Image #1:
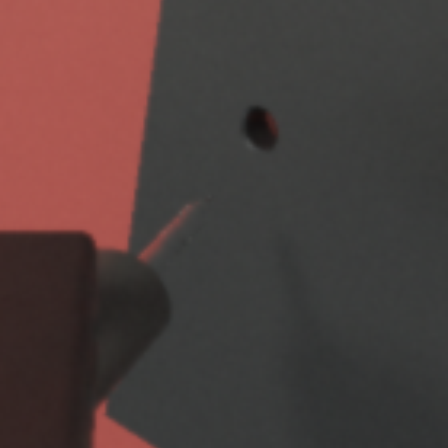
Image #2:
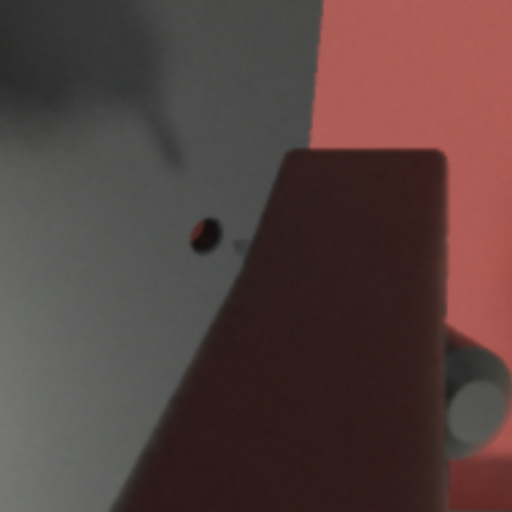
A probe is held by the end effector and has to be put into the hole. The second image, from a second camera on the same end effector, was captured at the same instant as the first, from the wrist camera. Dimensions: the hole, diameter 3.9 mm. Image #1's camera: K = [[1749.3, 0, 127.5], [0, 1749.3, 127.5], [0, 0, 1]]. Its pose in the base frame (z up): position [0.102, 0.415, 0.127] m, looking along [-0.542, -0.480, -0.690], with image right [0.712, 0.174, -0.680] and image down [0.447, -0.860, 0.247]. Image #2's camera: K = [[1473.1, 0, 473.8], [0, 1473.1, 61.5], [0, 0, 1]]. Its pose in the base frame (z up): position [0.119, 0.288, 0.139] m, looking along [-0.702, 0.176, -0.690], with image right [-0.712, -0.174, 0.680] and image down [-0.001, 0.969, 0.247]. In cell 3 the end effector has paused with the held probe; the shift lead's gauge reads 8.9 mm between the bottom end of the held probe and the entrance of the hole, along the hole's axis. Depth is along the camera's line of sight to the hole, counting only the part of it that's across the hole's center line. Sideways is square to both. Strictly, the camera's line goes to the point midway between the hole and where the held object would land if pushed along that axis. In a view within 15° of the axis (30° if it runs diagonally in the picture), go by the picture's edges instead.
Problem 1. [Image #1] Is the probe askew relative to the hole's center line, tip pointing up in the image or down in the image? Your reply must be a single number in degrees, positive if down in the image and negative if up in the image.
-16
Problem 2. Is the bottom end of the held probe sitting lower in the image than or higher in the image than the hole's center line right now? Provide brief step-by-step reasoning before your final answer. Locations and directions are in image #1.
Tip at (212, 196), hole at (258, 129)
Gap along the axis ≈ 8.9 mm
Pushed straight in, it lands at (276, 169)
Its miss has a component of 43.6 px down in the image
Scale that way ≈ 11.1 px/mm
Offset = 43.6 / 11.1 = 3.9 mm
Answer: Lower
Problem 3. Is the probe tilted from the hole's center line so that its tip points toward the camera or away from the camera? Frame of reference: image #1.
Away
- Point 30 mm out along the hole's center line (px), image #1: (18, 224)
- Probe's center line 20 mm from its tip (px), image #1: (99, 320)
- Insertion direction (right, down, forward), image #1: [0.68, -0.25, 0.69]
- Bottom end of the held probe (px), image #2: (234, 241)
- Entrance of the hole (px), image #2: (207, 236)
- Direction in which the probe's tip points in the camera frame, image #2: [-0.48, -0.13, 0.87]
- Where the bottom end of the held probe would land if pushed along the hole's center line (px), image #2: (188, 215)
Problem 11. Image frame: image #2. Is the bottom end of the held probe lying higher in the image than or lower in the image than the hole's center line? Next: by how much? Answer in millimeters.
Higher, 1.0 mm
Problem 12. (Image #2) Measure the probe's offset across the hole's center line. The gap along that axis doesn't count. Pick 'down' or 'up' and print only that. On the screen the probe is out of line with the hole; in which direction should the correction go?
down
